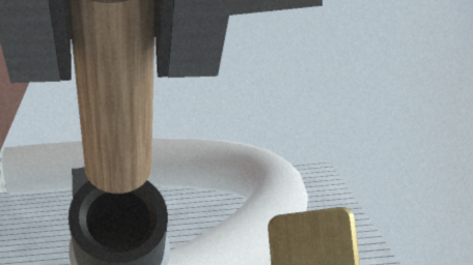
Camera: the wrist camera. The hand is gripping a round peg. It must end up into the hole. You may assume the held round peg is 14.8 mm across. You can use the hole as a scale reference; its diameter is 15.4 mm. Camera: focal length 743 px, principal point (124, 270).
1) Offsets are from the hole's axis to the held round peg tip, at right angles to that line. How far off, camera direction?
5.9 mm too far from the camera.

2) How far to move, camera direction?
5.9 mm toward the camera.

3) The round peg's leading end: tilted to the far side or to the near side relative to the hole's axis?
near side

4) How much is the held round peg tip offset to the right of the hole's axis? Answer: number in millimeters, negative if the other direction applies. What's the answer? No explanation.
0.4

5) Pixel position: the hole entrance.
(118, 216)

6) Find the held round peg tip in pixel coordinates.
(118, 165)

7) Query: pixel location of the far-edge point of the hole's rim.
(117, 187)

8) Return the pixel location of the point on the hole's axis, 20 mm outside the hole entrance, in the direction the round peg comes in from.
(116, 177)

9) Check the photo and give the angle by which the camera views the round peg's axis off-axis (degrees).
37 deg

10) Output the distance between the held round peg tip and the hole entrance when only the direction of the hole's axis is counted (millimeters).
14.2 mm

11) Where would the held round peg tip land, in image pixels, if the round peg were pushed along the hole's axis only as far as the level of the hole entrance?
(119, 193)

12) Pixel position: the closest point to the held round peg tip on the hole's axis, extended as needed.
(117, 189)
